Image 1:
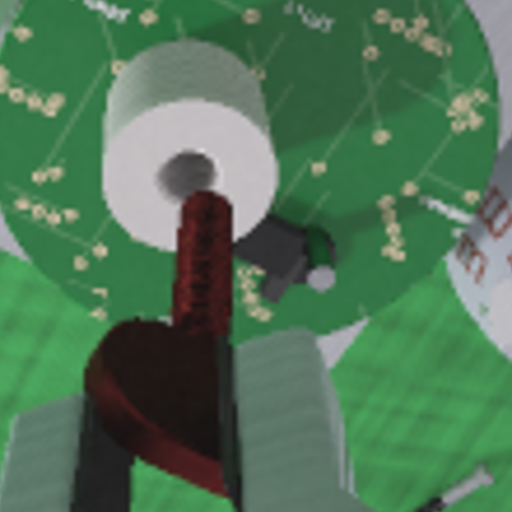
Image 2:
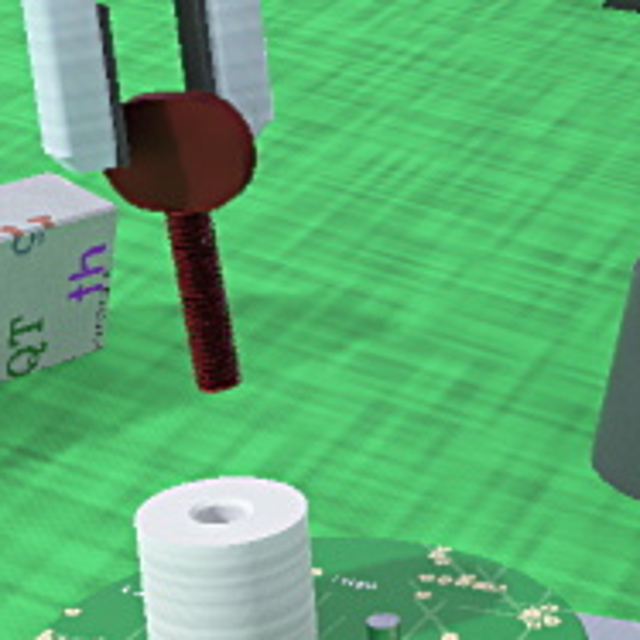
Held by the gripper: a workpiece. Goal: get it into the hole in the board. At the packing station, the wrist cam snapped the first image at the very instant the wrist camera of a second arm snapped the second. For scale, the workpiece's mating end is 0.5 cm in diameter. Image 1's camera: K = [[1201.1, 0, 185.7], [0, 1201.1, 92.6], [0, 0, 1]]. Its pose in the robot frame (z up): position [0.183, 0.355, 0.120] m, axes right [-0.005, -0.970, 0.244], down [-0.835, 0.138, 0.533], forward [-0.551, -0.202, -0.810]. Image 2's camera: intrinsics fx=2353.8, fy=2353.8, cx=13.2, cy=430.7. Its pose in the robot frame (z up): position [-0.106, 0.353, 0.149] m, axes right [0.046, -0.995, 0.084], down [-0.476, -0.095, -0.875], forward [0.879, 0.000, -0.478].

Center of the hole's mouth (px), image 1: (189, 178)
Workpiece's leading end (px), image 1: (206, 211)
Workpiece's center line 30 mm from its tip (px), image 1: (193, 450)
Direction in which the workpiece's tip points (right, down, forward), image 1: [0.05, -0.47, 0.88]
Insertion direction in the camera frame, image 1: [-0.03, -0.44, 0.90]
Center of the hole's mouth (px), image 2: (220, 510)
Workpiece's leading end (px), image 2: (219, 384)
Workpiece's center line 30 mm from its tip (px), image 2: (168, 109)
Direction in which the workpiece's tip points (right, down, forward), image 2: [0.20, 0.91, 0.37]
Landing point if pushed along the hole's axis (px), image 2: (230, 495)
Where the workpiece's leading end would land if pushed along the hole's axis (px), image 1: (200, 145)

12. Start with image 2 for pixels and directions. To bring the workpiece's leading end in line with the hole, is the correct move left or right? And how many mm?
Left, 1.2 mm

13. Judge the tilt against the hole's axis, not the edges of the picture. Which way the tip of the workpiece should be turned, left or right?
It should be turned to the left.

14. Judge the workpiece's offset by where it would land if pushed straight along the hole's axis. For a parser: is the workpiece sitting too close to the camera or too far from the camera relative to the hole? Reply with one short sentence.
It is too far from the camera.

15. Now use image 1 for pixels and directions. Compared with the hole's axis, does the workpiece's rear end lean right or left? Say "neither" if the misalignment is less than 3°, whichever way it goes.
Left

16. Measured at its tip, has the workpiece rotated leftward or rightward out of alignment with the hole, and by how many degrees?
Rightward, 5°
